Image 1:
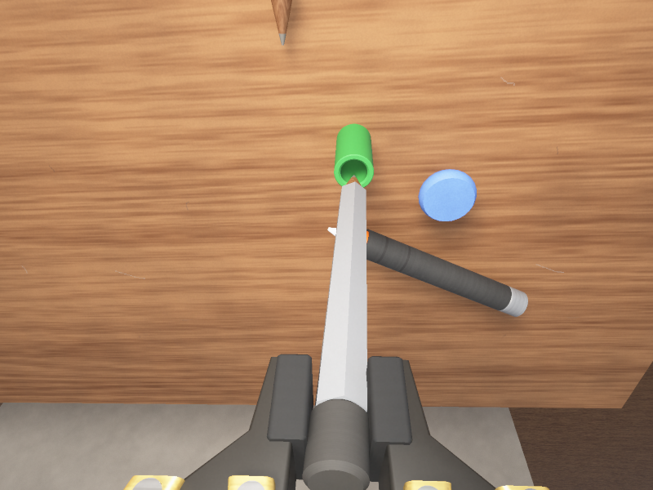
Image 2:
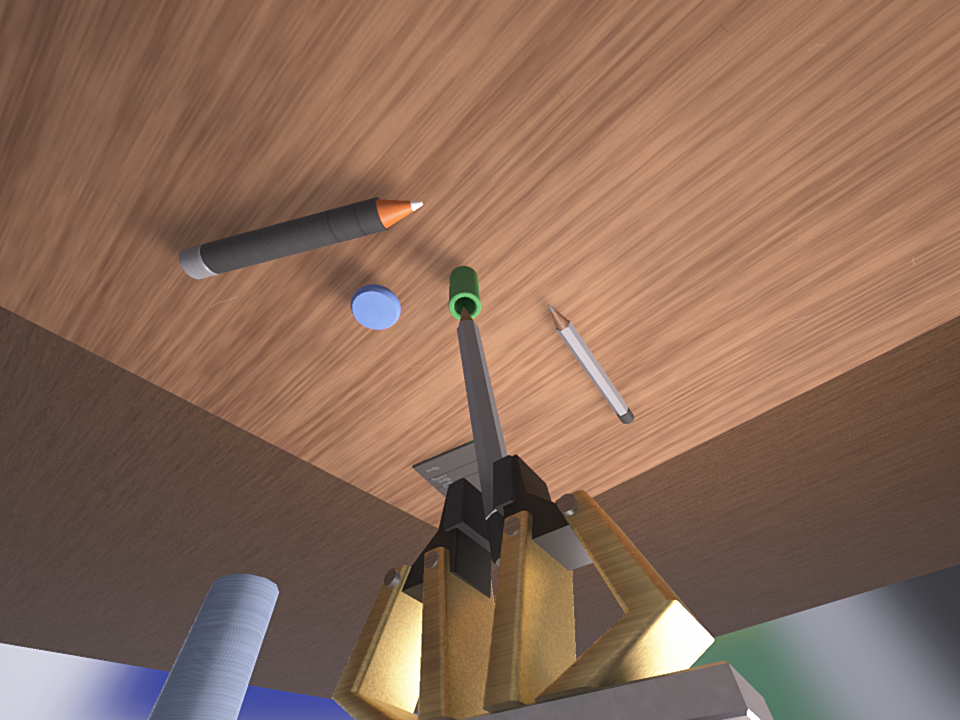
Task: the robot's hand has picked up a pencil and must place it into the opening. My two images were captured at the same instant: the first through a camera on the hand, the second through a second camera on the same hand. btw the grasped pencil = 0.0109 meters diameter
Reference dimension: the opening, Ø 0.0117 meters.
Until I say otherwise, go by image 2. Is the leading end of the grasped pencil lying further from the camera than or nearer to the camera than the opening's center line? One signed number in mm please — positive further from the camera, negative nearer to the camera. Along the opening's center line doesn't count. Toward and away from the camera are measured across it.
-0.6
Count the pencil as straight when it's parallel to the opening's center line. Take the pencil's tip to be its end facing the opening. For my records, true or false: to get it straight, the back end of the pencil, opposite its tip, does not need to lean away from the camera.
True
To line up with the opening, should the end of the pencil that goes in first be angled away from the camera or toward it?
away
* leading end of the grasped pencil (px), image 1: (354, 176)
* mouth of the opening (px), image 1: (353, 173)
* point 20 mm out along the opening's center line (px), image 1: (353, 197)
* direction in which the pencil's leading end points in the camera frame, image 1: [0.08, -0.51, 0.86]
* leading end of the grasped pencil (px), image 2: (463, 307)
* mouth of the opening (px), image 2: (464, 307)
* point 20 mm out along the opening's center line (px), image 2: (465, 327)
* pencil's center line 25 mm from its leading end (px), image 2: (469, 336)
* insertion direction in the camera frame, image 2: [-0.06, -0.61, 0.79]
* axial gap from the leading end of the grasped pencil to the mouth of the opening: 1.5 mm
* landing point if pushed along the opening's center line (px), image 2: (463, 306)
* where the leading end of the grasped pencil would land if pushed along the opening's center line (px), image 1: (354, 174)
